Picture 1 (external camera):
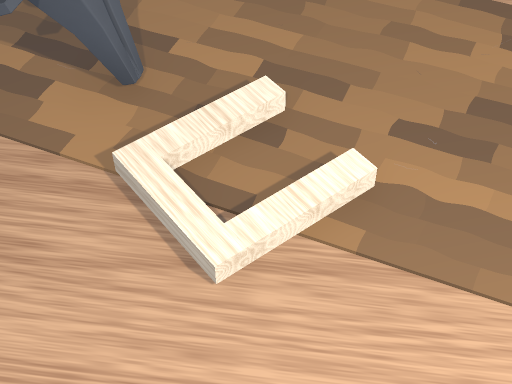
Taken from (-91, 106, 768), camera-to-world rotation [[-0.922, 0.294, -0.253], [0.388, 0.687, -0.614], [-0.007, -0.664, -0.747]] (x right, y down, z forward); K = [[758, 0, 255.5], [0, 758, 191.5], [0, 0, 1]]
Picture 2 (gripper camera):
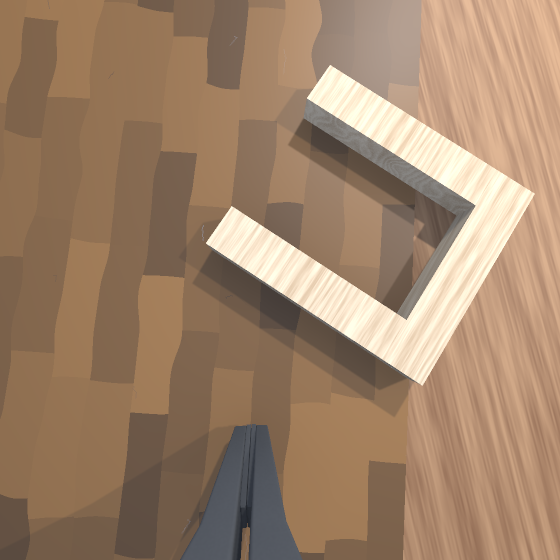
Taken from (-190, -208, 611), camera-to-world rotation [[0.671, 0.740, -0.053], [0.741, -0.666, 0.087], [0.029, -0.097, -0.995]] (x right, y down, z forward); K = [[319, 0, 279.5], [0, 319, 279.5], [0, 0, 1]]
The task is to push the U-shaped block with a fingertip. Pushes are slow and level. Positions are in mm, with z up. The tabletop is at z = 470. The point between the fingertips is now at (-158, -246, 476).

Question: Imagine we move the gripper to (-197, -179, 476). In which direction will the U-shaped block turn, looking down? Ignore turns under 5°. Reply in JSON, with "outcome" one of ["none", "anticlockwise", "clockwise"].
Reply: {"outcome": "clockwise"}

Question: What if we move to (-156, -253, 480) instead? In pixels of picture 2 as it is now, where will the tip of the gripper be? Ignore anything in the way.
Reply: (241, 455)

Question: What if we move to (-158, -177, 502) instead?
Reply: (398, 319)

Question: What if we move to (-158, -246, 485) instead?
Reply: (250, 442)
